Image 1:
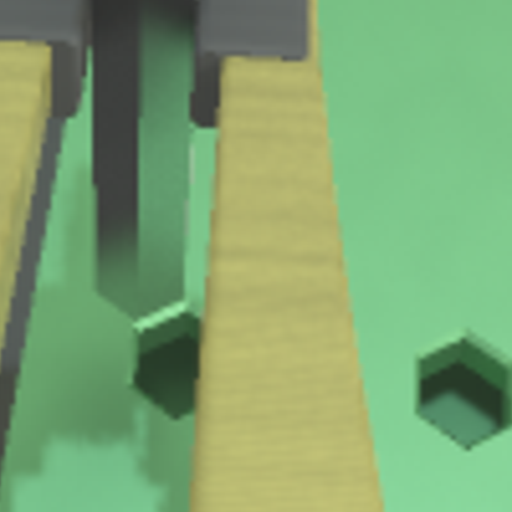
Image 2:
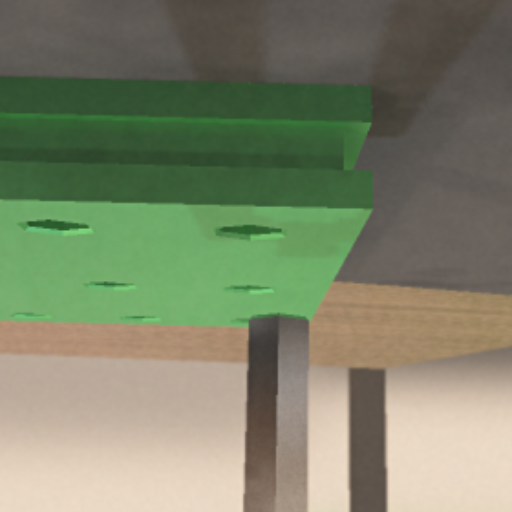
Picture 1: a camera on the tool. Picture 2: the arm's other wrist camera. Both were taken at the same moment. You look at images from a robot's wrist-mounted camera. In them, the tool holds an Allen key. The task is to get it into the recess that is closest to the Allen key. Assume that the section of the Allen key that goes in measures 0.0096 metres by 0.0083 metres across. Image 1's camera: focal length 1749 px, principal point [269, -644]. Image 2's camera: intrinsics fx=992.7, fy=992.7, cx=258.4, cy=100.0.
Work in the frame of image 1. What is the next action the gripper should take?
Tilt the Allen key's back end 4° away from the viewer, pivoting on its tip. Move the Allen key 4 mm to the right and 2 mm toward the viewer. Then slide it straight in.
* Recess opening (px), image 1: [181, 358]
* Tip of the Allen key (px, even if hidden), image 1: [141, 272]
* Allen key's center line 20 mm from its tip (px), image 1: [143, 162]
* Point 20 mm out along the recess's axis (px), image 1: [187, 241]
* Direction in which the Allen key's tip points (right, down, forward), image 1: [-0.05, 0.80, 0.60]
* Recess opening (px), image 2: [250, 232]
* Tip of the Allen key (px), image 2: [278, 318]
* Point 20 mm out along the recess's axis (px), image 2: [246, 377]
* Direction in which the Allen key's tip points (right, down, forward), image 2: [0.03, -0.92, 0.39]
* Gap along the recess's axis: 12 mm
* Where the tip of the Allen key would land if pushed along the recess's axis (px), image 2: [280, 235]
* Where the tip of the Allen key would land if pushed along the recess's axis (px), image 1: [139, 339]

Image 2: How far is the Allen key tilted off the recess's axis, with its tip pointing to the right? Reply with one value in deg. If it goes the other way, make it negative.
0
